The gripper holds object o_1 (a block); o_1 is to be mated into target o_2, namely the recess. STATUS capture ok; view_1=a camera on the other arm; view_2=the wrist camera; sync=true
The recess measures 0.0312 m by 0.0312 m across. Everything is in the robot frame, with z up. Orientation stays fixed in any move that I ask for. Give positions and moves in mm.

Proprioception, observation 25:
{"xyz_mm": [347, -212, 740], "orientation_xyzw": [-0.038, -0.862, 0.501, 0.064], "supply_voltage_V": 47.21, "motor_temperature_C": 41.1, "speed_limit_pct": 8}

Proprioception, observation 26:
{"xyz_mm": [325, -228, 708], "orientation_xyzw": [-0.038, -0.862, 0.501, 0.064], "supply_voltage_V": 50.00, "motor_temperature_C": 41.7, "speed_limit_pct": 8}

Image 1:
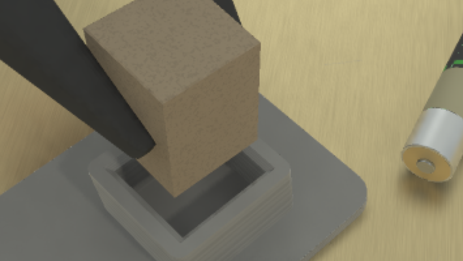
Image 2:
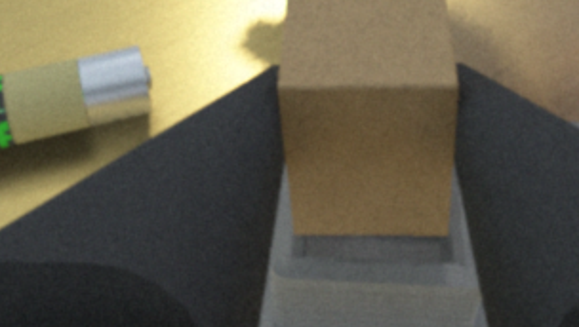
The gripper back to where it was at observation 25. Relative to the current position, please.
[22, 16, 32]

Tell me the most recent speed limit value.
8%
